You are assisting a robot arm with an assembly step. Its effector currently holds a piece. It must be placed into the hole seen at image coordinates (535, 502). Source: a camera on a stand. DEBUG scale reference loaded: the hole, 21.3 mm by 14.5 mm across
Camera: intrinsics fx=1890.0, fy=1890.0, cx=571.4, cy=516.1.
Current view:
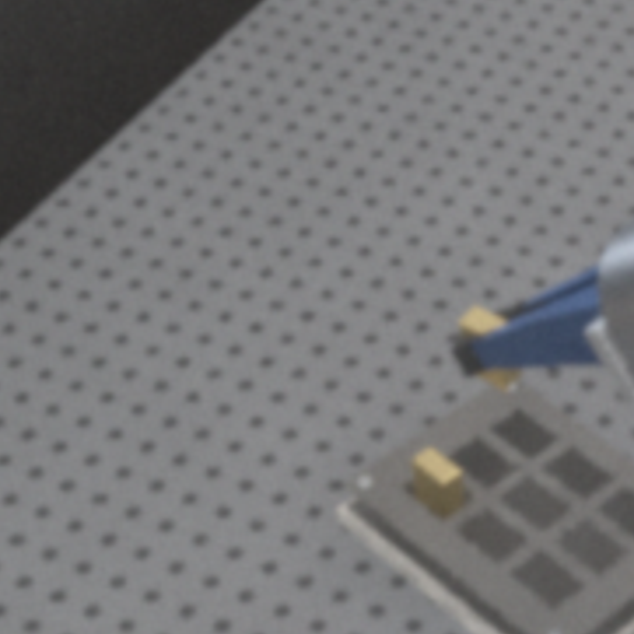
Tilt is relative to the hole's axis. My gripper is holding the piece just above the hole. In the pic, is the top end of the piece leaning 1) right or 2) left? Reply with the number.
2

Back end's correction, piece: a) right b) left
a

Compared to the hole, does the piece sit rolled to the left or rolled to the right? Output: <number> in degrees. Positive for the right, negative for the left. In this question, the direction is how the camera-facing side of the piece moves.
8

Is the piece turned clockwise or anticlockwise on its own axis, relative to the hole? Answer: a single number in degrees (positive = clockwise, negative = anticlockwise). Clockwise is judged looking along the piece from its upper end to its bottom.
-8

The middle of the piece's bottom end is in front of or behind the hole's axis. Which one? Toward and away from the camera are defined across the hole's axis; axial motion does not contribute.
Behind

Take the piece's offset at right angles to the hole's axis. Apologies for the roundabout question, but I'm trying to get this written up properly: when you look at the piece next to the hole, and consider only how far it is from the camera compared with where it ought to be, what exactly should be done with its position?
Move it closer to the camera
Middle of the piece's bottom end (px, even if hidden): (496, 374)
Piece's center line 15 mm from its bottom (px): (489, 343)
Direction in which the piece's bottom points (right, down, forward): [0.10, 0.60, 0.79]
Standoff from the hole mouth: 48.9 mm
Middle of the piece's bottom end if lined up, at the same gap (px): (531, 399)
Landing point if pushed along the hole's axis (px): (502, 477)
